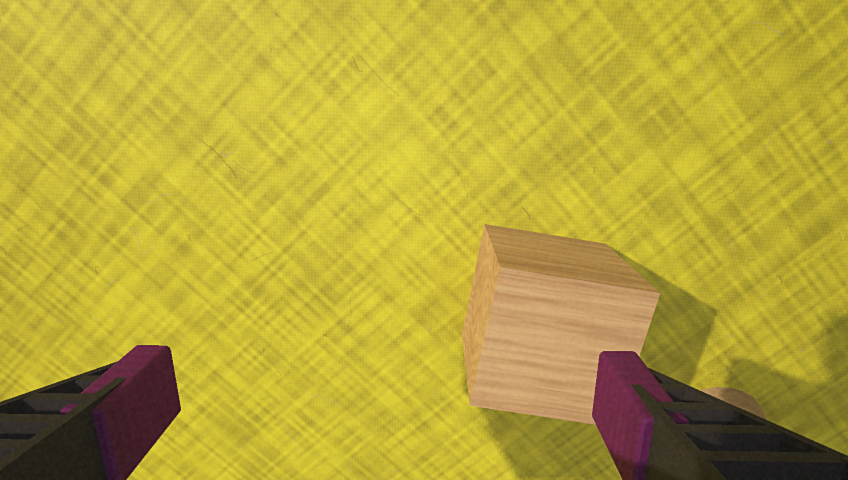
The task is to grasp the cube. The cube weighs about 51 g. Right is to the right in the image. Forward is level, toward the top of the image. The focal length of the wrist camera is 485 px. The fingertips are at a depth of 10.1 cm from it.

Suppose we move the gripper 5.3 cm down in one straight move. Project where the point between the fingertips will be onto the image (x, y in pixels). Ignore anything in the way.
(401, 283)

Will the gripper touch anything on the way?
Yes

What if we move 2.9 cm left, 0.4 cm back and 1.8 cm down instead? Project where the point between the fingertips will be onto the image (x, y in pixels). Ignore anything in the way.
(273, 351)

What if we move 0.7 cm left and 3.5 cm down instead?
(372, 309)
